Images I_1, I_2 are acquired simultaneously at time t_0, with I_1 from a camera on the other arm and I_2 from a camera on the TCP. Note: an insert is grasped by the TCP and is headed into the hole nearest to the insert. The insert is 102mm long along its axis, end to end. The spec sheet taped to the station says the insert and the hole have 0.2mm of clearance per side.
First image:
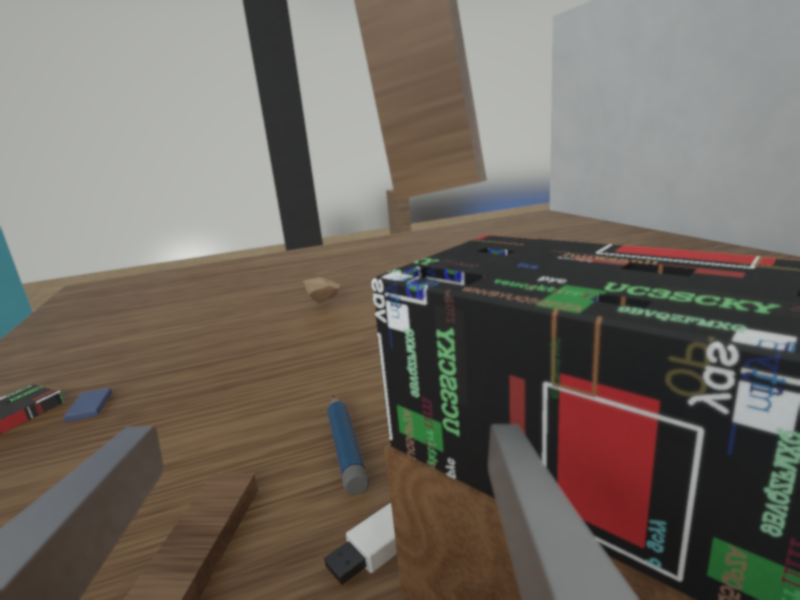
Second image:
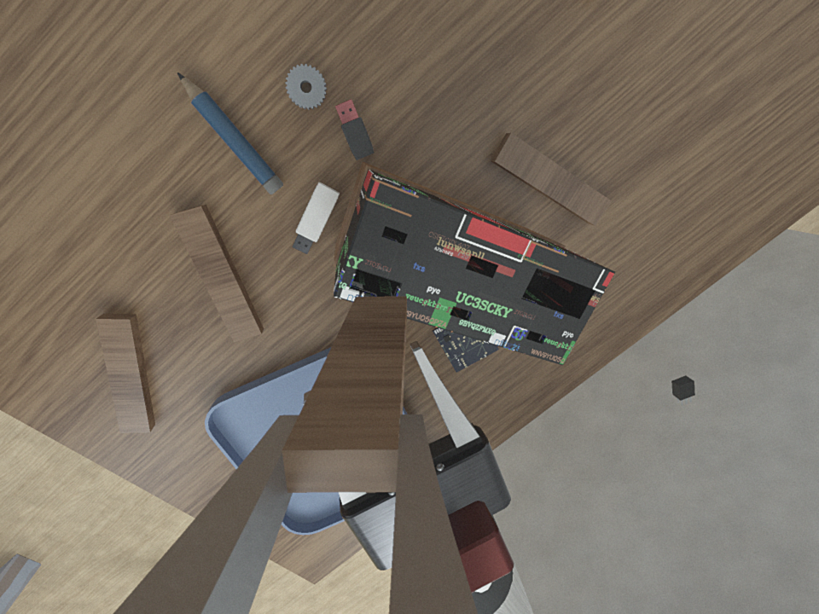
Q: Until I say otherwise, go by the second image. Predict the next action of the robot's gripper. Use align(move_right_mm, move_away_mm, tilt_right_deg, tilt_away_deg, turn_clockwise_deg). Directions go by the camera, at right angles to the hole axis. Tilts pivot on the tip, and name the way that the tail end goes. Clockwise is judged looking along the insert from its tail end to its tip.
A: align(-0.7, -2.1, 8, 5, 21)
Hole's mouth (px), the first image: (444, 273)
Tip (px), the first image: (441, 190)
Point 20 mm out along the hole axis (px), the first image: (440, 201)
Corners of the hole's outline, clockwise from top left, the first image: (402, 273), (425, 264), (489, 273), (467, 284)
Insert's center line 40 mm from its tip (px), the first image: (410, 24)
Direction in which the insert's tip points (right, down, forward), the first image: [0.21, 0.96, 0.21]
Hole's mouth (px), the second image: (375, 286)
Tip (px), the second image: (381, 307)
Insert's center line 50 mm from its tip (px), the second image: (369, 356)
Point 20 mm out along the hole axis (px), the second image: (378, 300)
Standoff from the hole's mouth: 23.1 mm
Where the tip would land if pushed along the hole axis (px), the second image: (377, 290)
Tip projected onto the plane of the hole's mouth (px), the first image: (446, 275)
